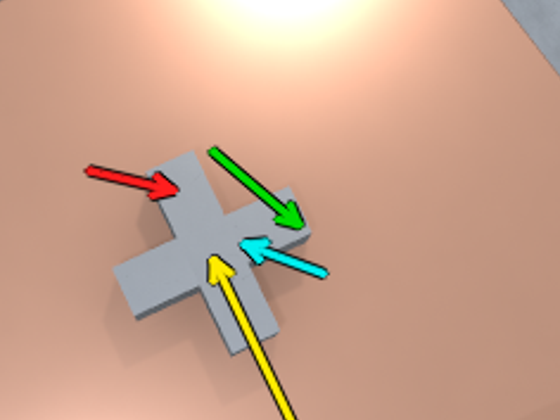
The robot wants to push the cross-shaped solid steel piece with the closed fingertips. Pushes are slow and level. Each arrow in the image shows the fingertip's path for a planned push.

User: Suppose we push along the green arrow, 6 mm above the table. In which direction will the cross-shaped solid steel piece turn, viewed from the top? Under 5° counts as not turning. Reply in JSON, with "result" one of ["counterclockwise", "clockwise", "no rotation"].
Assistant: {"result": "clockwise"}
